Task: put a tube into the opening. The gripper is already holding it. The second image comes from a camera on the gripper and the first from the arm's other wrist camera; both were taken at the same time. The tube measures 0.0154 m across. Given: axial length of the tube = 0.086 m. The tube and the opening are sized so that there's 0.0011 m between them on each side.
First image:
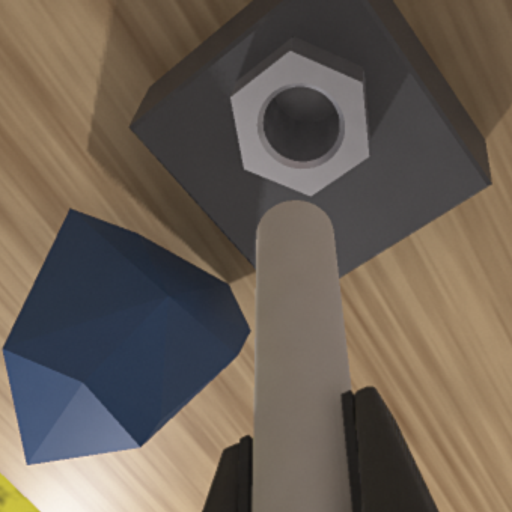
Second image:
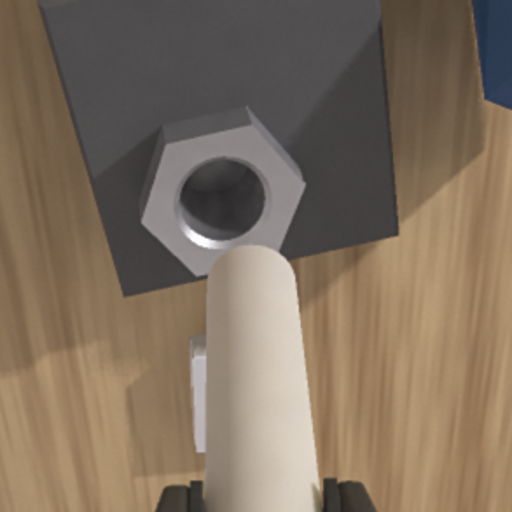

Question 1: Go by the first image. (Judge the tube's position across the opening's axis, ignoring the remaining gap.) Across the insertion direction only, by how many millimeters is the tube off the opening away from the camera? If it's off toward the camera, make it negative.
+4.3 mm

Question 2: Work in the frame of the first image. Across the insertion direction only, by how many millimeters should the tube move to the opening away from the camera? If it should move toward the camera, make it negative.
-4.3 mm

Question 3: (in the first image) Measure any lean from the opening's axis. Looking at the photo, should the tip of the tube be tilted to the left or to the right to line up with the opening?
To the right.

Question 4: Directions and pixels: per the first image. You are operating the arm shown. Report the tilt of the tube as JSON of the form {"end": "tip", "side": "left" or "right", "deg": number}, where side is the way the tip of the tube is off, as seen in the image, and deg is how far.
{"end": "tip", "side": "left", "deg": 6}

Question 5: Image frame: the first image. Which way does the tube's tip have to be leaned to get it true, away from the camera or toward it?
Toward

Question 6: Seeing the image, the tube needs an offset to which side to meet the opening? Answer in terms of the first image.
The left

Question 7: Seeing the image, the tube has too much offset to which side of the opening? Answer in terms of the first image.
The right
